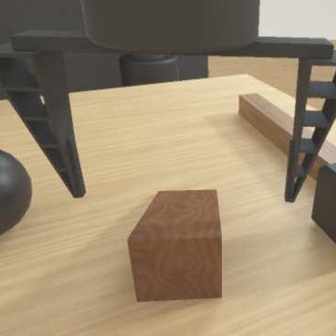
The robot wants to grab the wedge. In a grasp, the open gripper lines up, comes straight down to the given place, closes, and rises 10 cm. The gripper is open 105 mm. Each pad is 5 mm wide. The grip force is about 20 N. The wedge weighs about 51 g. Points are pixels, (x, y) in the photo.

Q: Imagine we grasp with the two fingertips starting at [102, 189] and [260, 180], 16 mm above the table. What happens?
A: The fingers miss it, and close on air.
